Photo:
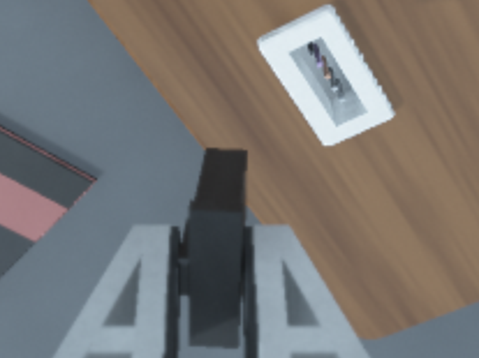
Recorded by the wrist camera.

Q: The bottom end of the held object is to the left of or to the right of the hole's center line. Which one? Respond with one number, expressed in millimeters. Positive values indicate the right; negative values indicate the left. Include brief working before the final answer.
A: Leading end at (226, 204), hole at (329, 83)
Gap along the axis ≈ 22.5 mm
Pushed straight in, it lands at (218, 93)
Its miss has a component of 111.0 px to the left
Scale that way ≈ 6.99 px/mm
Offset = 111.0 / 6.99 = 15.9 mm
=> -15.9
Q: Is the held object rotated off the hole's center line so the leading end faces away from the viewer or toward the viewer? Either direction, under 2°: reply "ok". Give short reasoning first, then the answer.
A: Leading end at (226, 204)
10 mm back along its center line: (219, 249)
If it were straight, that would be at (230, 266)
The difference has a component of 16.3 px toward the viewer
At about 6.14 px/mm, that's 16.3 / 6.14 = 2.7 mm
Its tail end leans asin(2.7 / 10) = 16° that way, so its leading end points away from the viewer
=> Away
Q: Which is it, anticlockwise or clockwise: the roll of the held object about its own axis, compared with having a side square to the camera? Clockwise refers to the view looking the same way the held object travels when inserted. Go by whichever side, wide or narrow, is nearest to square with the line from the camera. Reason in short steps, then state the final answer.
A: Across its leading end, its midline runs from (205, 203) to (246, 205)
Square to the camera, that would run from (205, 201) to (246, 207)
So it's rolled about 7° anticlockwise
=> Anticlockwise
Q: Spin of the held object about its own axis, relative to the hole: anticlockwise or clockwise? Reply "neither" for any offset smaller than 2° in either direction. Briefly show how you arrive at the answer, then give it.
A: Across its leading end, its midline runs from (205, 203) to (246, 205)
Matched to the hole, that would run from (208, 212) to (243, 196)
So it's rolled about 30° clockwise
=> Clockwise
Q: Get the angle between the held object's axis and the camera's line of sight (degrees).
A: 30
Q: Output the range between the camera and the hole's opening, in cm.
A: 12.9 cm
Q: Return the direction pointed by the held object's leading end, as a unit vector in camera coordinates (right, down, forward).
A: [0.09, -0.34, 0.93]
